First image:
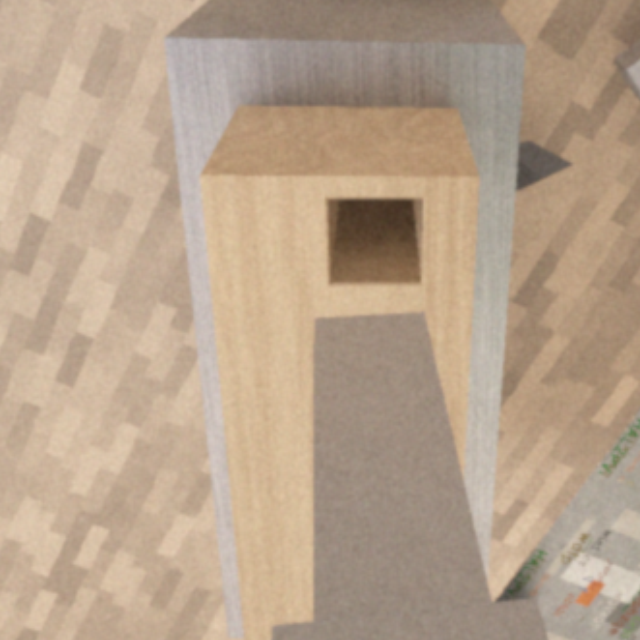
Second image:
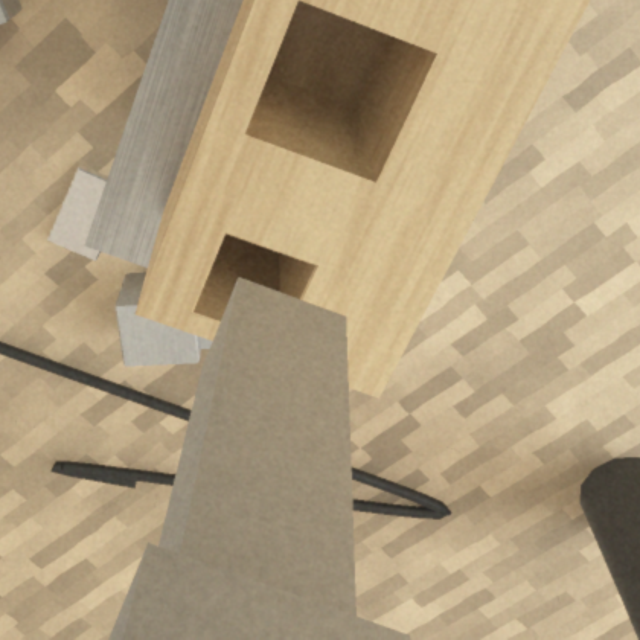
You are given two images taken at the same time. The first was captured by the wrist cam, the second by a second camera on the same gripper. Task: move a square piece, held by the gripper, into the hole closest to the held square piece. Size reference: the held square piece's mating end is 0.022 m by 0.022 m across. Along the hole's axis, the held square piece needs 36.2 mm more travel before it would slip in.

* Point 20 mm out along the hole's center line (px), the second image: (251,334)
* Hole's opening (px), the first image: (375,242)
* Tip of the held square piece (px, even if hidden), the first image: (370,358)
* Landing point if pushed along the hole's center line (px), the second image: (272,257)
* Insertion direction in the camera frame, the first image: [-0.08, -0.43, 0.90]
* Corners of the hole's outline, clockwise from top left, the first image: (327,198), (423,199), (421,284), (329,284)
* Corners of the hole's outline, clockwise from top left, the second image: (225,234), (315,266), (280,343), (192,313)
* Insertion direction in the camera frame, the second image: [0.05, -0.39, 0.92]
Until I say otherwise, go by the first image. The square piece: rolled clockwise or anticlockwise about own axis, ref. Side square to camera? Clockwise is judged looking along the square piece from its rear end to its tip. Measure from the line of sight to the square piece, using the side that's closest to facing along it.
Clockwise
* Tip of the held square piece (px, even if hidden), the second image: (272,340)
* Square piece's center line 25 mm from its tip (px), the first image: (378,432)
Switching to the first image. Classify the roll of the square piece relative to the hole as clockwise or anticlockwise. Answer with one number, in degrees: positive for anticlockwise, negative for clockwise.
+1.1
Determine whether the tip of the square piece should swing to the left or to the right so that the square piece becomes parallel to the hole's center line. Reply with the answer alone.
Right
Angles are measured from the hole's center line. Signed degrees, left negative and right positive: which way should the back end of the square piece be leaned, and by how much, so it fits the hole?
-3.7°
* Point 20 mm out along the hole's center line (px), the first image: (375,280)
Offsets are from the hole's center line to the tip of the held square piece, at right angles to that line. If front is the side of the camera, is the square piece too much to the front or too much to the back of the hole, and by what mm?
Too much to the back, 10 mm.
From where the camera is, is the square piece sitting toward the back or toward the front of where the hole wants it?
back
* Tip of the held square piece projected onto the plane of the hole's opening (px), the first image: (371,279)
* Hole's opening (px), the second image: (253,290)
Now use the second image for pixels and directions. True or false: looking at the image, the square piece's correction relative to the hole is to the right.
False
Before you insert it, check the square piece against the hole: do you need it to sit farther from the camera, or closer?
Farther
